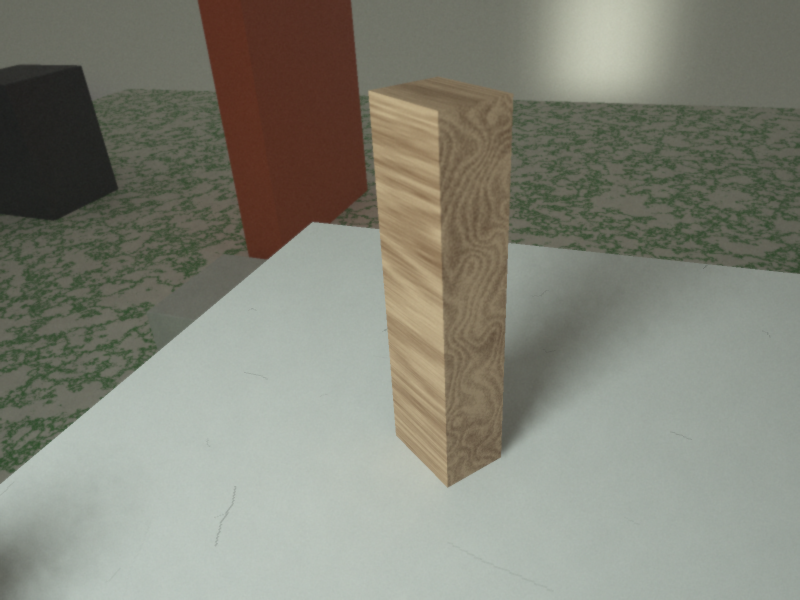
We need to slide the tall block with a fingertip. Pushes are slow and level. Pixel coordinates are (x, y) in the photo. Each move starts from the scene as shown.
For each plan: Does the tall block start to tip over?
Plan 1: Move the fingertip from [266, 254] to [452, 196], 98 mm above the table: Yes
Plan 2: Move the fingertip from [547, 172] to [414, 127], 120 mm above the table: Yes
